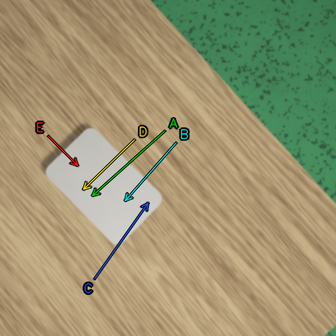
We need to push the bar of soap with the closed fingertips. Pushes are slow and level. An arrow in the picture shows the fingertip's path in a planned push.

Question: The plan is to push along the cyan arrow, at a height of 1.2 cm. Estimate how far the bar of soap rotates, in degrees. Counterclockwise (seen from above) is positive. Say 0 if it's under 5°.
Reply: -27
